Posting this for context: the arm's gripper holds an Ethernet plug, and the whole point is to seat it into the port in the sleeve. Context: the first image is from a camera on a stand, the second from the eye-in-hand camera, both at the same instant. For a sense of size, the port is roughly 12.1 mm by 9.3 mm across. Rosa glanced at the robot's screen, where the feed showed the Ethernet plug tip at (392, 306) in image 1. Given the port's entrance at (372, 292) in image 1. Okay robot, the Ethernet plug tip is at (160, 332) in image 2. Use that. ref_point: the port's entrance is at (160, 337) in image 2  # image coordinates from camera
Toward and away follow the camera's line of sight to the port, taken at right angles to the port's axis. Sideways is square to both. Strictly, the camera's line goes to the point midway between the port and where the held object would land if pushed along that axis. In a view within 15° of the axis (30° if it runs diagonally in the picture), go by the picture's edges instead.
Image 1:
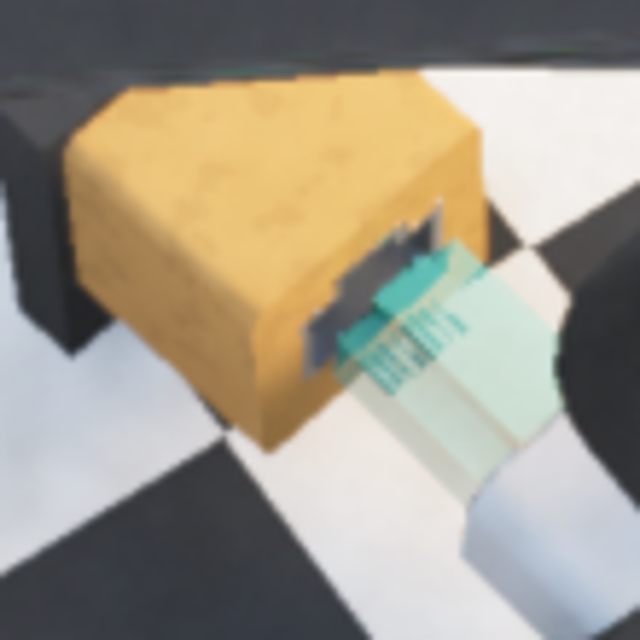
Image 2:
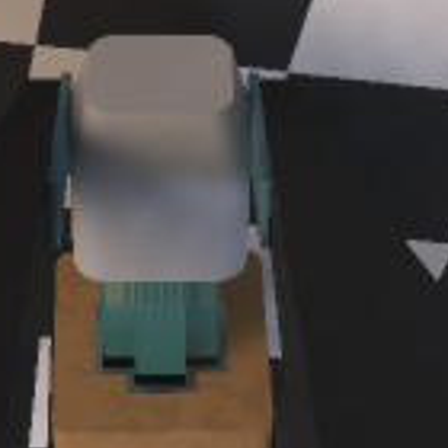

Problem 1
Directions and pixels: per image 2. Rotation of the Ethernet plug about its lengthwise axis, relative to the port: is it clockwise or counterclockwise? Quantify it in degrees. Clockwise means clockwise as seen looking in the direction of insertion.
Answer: 1° clockwise
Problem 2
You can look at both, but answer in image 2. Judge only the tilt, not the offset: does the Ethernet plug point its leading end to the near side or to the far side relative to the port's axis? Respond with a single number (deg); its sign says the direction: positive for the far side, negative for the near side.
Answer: -6
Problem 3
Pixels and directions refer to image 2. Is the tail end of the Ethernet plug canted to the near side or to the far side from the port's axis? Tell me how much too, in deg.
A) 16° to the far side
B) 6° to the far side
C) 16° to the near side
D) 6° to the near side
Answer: B
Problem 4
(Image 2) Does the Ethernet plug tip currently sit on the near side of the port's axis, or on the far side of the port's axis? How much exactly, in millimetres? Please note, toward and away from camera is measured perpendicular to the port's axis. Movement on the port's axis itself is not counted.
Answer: 0.8 mm to the near side
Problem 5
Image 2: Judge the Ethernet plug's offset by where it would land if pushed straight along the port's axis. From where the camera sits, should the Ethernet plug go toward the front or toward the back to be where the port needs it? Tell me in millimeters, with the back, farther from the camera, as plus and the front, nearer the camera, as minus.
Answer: +0.8 mm
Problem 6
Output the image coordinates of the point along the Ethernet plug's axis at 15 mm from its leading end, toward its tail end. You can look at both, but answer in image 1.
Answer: (543, 453)
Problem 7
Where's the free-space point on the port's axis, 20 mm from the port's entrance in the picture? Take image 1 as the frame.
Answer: (574, 476)
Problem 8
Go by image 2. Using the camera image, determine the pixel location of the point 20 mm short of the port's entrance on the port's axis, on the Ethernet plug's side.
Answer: (160, 221)
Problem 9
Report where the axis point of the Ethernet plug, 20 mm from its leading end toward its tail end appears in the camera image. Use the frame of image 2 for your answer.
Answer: (160, 197)
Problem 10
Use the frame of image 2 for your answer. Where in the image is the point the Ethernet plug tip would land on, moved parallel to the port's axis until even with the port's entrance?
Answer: (160, 344)
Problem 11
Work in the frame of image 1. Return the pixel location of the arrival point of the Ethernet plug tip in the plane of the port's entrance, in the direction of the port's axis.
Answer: (372, 287)
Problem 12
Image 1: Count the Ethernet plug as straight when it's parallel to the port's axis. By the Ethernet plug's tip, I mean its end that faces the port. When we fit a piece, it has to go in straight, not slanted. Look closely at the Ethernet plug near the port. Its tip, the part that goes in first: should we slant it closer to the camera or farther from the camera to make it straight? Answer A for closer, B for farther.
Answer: B
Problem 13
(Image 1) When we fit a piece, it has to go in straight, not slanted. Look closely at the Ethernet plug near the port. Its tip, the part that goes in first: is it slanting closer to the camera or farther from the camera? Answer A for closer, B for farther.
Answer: A
